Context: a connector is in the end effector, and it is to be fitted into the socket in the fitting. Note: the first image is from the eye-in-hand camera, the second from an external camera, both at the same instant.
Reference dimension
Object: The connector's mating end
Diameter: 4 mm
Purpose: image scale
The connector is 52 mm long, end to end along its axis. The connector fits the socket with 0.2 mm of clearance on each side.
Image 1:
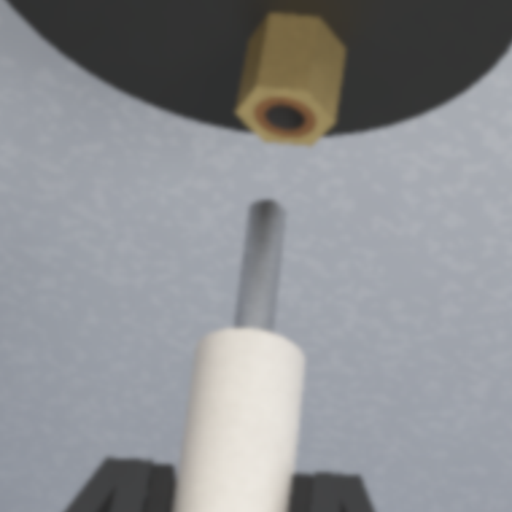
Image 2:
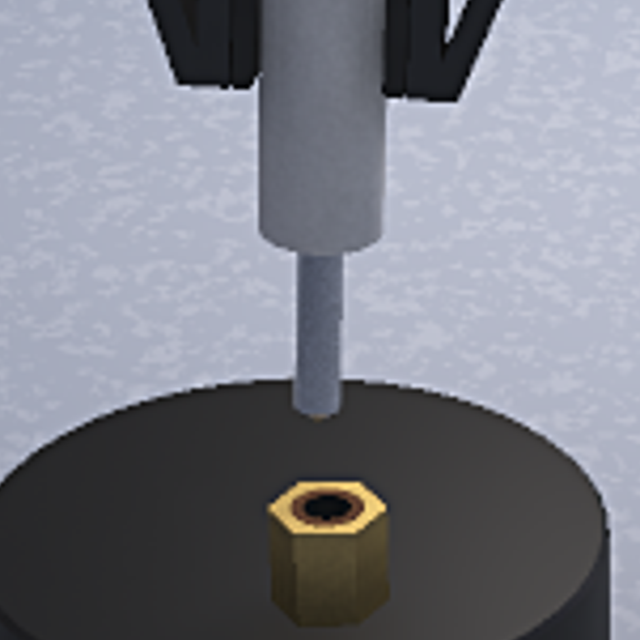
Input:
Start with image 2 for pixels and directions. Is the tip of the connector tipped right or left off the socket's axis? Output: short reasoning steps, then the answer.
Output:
Tip at (317, 411)
30 mm back along its center line: (323, 101)
If it were straight, that would be at (306, 105)
The difference has a component of 17.3 px right
At about 11.75 px/mm, that's 17.3 / 11.75 = 1.5 mm
Its tail end leans asin(1.5 / 30) = 3° that way, so its tip points left
=> Left

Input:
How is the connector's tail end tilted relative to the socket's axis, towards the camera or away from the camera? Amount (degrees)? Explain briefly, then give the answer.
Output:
Tip at (317, 411)
30 mm back along its center line: (323, 101)
If it were straight, that would be at (306, 105)
The difference has a component of 4.2 px away from the camera
At about 5.15 px/mm, that's 4.2 / 5.15 = 0.8 mm
Its tail end leans asin(0.8 / 30) = 2° that way, so its tip points towards the camera
=> 2 deg away
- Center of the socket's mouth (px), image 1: (285, 117)
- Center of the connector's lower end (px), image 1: (268, 207)
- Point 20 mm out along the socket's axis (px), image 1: (257, 279)
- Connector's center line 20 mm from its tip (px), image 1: (248, 375)
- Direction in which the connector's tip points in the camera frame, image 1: [0.06, -0.91, 0.40]
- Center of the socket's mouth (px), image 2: (327, 507)
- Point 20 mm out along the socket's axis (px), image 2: (319, 310)
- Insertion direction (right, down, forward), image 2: [-0.04, 0.86, 0.50]
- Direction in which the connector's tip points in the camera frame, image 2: [-0.09, 0.88, 0.47]
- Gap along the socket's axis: 10.5 mm
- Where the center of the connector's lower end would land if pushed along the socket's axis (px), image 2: (321, 514)
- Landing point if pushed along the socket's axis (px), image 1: (282, 124)

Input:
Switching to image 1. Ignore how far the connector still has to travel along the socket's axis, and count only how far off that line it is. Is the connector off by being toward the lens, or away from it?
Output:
Away from the lens, 1.3 mm.

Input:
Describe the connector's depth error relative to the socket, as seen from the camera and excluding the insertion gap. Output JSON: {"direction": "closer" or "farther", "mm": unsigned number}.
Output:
{"direction": "farther", "mm": 1.3}
